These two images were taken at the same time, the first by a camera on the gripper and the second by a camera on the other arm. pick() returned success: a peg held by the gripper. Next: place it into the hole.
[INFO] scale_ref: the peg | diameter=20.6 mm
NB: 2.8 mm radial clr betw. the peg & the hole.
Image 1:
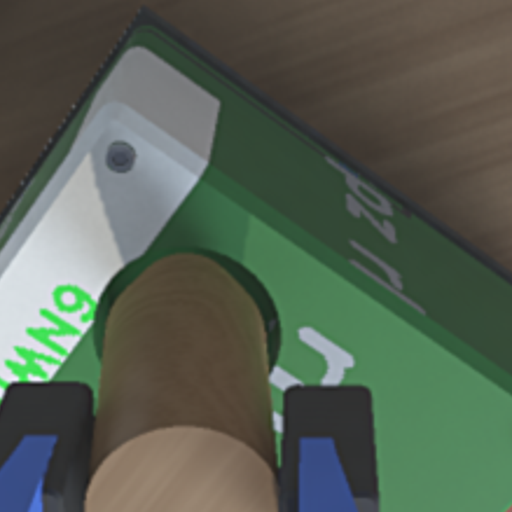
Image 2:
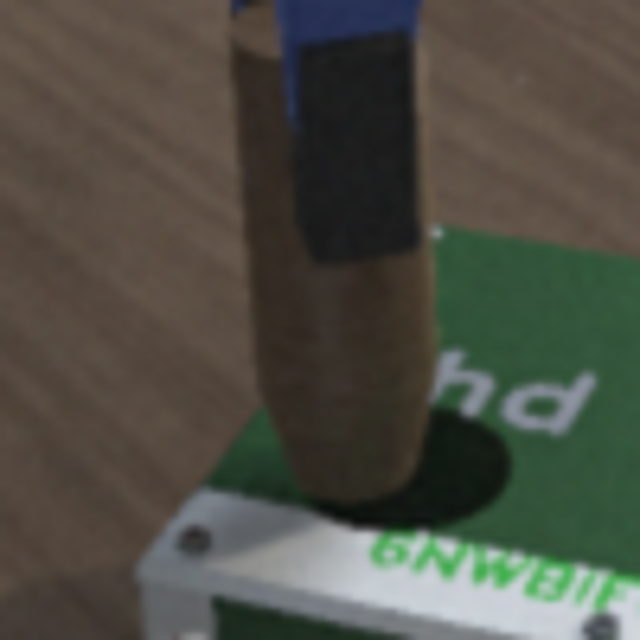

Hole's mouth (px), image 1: (186, 334)
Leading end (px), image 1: (185, 300)
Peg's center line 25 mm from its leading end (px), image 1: (185, 383)
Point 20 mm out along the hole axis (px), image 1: (175, 401)
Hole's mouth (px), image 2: (399, 466)
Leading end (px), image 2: (353, 469)
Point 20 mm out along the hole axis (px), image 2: (393, 318)
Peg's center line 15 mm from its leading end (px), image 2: (345, 354)
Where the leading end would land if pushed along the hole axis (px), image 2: (353, 474)
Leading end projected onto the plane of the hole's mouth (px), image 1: (185, 299)

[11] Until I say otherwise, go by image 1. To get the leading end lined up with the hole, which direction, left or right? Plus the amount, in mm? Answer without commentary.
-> 1 mm right

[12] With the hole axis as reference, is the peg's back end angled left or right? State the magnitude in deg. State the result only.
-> 4° right

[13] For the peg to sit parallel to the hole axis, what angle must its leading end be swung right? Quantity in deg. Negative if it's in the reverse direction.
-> 4

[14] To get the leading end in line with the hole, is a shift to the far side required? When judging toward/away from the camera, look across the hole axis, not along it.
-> Yes

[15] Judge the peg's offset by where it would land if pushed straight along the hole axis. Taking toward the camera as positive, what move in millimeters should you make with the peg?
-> -5 mm

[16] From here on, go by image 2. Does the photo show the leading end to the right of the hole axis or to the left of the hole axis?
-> Left

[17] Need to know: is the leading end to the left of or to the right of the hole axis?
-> Left
